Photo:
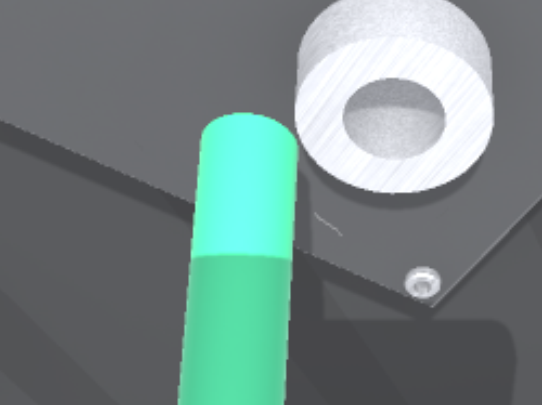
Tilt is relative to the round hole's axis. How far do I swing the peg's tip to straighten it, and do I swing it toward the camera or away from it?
8.4°, away from the camera
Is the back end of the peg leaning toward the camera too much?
No
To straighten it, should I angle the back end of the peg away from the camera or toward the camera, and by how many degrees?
Toward the camera, 8.4 degrees
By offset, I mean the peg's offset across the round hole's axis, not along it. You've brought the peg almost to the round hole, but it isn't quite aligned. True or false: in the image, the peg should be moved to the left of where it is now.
False
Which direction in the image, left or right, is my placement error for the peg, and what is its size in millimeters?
Left, 17 mm
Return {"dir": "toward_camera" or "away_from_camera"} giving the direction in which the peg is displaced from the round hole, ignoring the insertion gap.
{"dir": "toward_camera"}
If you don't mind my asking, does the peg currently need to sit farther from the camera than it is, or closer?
farther
